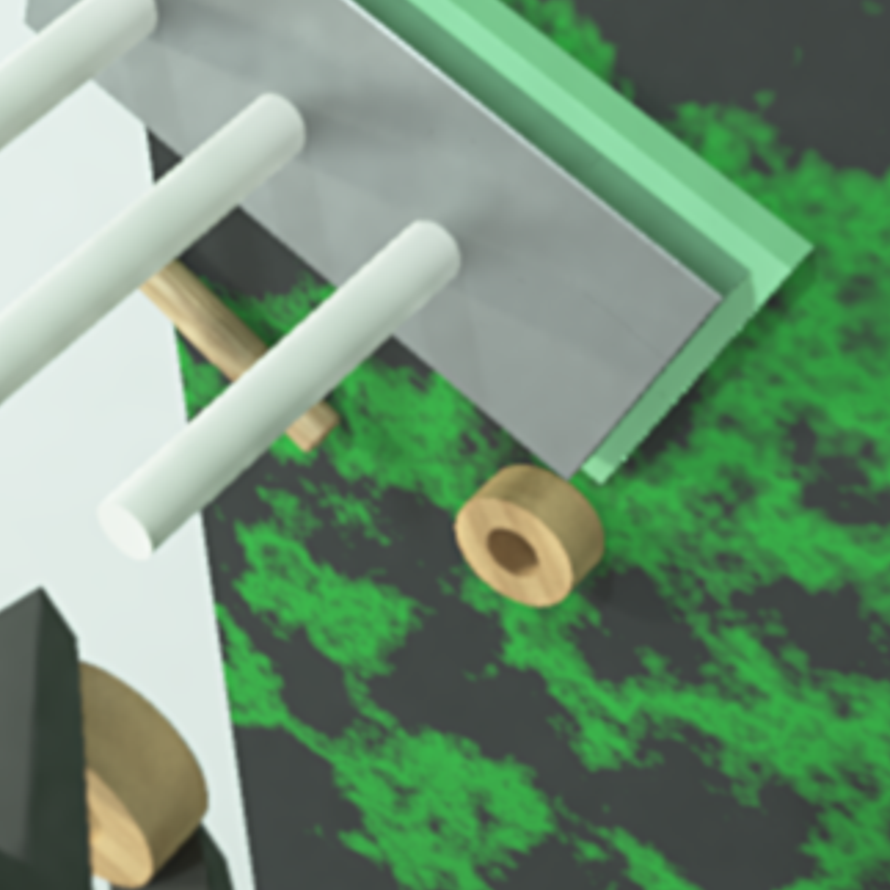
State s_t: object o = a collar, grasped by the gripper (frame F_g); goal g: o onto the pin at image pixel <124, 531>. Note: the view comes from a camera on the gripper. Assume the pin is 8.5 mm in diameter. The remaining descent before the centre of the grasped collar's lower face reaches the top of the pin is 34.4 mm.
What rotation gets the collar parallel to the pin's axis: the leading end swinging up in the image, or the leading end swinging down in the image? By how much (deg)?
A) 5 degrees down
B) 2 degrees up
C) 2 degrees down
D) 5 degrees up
C
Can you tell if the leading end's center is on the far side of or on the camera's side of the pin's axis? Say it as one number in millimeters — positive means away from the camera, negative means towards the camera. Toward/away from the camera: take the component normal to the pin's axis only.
-41.3
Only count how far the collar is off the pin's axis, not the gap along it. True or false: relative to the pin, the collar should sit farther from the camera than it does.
True
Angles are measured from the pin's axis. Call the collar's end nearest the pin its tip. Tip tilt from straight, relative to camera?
3° away from the camera.
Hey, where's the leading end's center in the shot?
[122, 740]
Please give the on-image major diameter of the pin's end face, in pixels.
71
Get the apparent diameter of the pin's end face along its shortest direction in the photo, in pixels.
32
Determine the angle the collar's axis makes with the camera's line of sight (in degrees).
66
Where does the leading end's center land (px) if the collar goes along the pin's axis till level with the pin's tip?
[367, 505]
